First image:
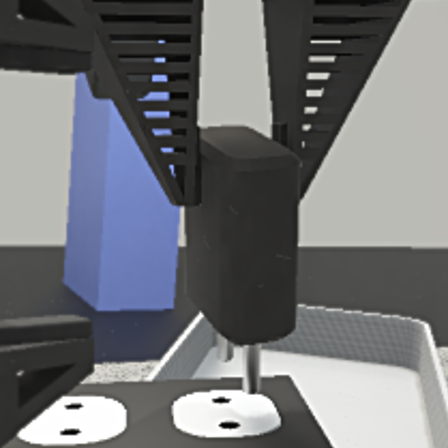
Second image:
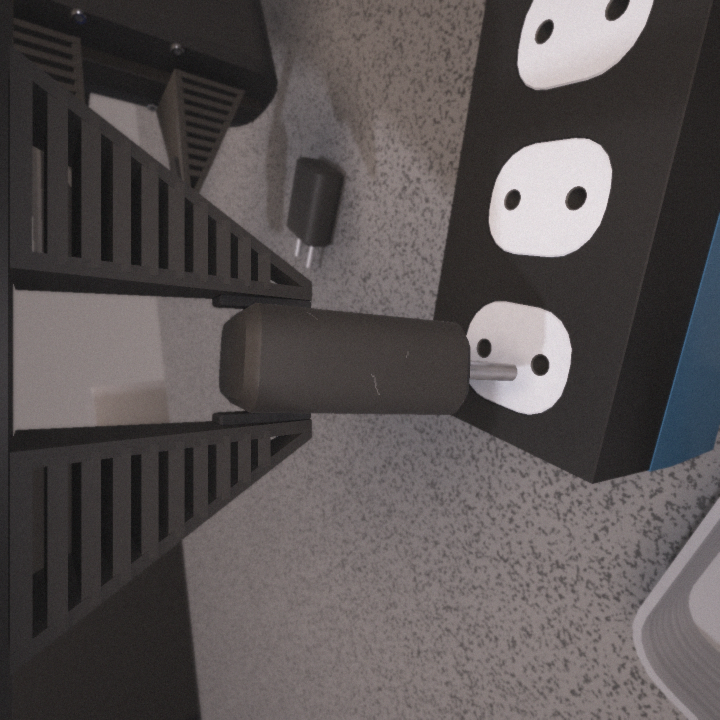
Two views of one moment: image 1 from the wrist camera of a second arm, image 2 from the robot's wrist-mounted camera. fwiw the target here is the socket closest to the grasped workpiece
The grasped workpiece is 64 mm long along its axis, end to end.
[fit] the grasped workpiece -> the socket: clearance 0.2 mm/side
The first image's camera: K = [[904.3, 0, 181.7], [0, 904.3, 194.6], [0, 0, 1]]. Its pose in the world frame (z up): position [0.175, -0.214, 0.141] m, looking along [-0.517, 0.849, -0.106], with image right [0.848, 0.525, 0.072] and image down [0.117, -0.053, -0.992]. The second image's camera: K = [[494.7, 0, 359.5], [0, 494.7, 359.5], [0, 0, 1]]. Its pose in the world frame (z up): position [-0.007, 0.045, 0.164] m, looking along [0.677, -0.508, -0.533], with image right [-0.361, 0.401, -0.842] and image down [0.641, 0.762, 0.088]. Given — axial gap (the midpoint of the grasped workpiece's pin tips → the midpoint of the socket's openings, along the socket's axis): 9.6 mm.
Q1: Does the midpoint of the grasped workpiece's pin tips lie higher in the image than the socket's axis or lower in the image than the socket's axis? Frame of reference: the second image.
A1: Lower

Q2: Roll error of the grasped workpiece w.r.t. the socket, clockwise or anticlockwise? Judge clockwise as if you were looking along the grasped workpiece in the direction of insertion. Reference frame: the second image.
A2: Anticlockwise

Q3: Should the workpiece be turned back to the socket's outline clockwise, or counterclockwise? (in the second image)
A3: clockwise

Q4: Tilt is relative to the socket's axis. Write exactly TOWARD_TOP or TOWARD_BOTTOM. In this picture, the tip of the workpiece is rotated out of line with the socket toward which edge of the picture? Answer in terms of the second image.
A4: TOWARD_BOTTOM

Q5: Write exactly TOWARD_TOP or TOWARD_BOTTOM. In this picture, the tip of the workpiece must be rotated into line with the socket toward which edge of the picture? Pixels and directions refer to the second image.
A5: TOWARD_TOP

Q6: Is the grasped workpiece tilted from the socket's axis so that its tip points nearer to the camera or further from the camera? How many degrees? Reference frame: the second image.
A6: 11° nearer
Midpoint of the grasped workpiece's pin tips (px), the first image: (238, 374)
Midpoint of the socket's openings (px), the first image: (225, 412)
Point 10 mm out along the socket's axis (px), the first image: (224, 375)
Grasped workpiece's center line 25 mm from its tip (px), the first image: (238, 288)
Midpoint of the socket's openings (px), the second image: (510, 356)
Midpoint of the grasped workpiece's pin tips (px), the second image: (487, 371)
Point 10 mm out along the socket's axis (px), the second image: (484, 355)
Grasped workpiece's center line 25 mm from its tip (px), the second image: (400, 366)
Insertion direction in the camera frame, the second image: [0.83, 0.00, 0.55]
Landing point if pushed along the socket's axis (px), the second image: (512, 371)
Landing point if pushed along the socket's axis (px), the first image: (238, 409)

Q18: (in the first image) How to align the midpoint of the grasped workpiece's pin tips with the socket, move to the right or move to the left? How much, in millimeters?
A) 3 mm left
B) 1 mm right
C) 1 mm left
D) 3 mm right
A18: A

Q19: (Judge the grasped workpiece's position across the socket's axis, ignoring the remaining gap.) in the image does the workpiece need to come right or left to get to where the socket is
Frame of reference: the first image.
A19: left
